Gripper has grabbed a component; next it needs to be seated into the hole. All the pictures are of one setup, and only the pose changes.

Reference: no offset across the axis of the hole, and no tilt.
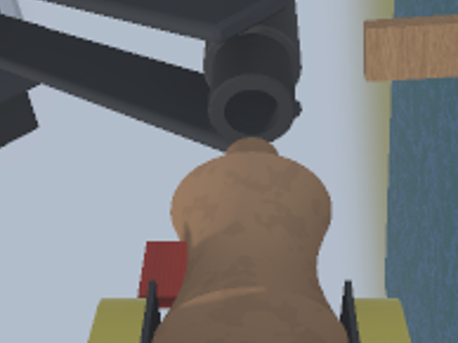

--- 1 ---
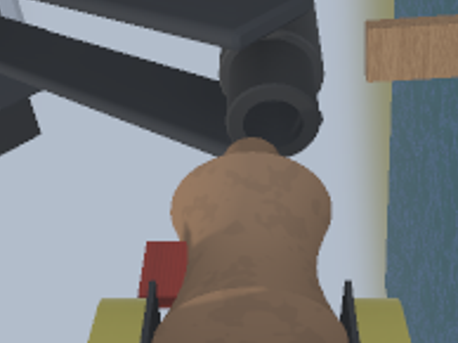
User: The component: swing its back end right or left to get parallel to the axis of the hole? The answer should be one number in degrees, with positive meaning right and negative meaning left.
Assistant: 0

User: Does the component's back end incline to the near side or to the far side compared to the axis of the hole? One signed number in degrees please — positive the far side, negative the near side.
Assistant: 0

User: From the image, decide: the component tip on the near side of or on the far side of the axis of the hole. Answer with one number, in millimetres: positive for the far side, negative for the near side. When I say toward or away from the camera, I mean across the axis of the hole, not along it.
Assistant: 3.2

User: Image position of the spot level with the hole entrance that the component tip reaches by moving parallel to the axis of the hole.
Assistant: [252, 142]

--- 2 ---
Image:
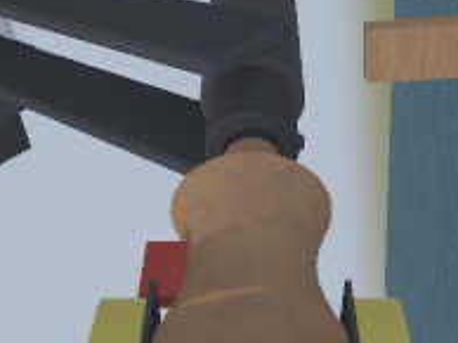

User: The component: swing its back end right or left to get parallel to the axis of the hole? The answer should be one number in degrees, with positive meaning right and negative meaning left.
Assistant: 0

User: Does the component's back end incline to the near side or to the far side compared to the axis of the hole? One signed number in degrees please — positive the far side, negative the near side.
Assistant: 0

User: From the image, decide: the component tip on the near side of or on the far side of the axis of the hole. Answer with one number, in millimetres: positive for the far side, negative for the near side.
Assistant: 0.0

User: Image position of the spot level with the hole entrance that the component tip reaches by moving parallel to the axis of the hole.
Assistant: [252, 152]
